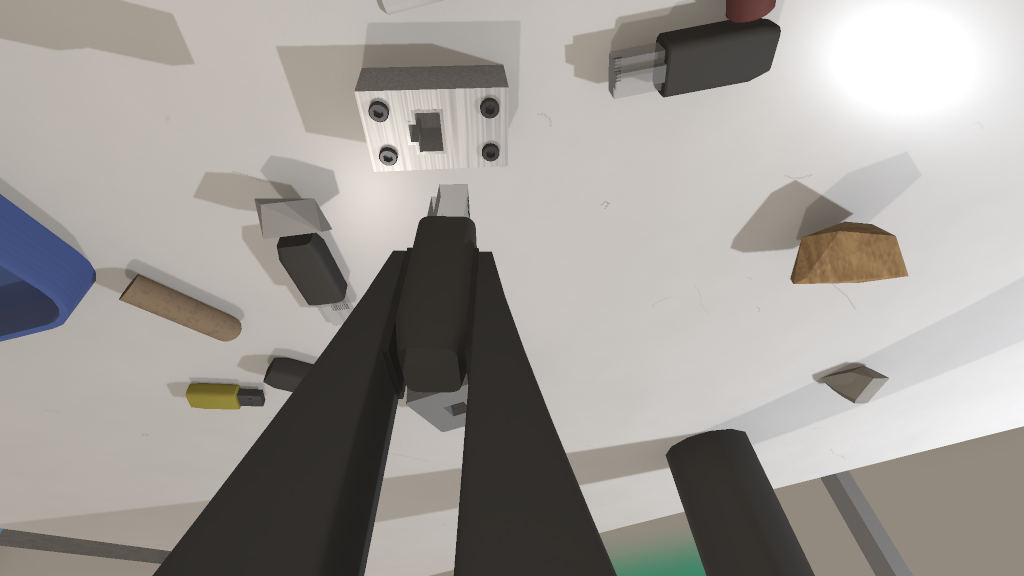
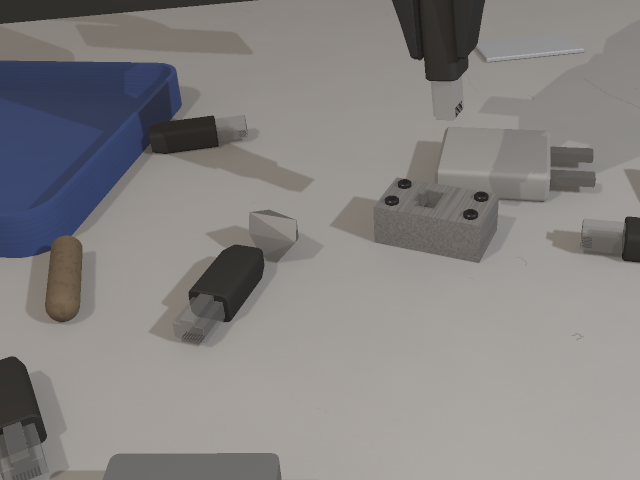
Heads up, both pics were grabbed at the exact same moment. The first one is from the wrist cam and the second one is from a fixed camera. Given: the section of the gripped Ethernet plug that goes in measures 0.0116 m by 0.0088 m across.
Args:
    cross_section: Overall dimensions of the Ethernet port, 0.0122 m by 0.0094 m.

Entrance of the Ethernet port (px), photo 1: [429, 132]
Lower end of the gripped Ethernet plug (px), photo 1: [455, 204]
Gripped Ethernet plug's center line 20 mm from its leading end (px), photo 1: [447, 260]
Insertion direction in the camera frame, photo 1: [-0.11, -0.73, 0.67]
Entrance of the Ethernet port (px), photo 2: [430, 199]
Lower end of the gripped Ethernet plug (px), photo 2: [450, 114]
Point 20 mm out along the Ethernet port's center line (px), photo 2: [430, 152]
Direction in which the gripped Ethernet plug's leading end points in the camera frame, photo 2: [0.14, 0.87, 0.47]
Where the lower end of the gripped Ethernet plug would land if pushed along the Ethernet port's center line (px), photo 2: [448, 202]
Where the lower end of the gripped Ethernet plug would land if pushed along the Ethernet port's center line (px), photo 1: [453, 130]
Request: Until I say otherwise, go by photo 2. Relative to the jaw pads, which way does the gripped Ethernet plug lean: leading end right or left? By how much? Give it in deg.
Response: 0°
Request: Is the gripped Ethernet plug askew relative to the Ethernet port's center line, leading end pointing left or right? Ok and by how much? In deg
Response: Right, 5°
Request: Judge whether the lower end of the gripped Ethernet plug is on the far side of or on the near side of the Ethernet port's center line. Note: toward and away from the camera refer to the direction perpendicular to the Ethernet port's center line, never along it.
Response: Near side
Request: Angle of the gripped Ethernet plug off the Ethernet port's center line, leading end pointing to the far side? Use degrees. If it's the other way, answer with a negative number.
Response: -4
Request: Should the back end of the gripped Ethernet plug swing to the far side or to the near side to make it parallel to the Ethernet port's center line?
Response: Near side
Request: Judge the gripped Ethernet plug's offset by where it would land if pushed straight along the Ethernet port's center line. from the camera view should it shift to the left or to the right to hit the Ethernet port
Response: to the left
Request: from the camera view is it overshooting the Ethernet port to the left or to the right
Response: to the right
